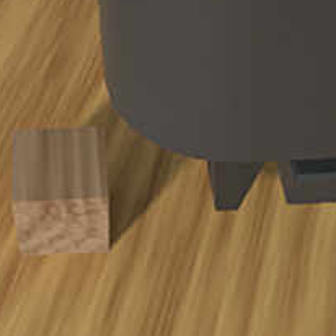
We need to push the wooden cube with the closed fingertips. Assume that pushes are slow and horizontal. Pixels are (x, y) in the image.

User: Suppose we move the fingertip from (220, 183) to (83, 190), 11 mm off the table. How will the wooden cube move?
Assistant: It slides along with almost no turn.

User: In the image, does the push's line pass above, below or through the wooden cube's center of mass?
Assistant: Through it
